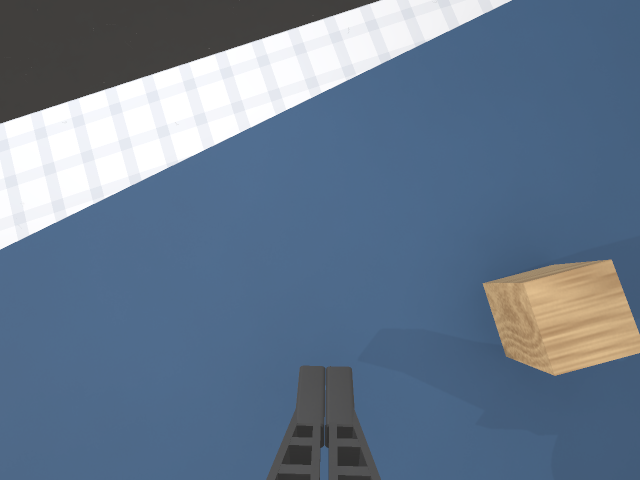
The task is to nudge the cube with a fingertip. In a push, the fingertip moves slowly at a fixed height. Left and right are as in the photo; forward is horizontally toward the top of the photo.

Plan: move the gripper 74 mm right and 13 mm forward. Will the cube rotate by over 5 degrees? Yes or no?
Yes

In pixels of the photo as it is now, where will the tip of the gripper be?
(536, 338)

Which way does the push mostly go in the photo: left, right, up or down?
right

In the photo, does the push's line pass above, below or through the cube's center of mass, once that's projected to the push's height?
Below it
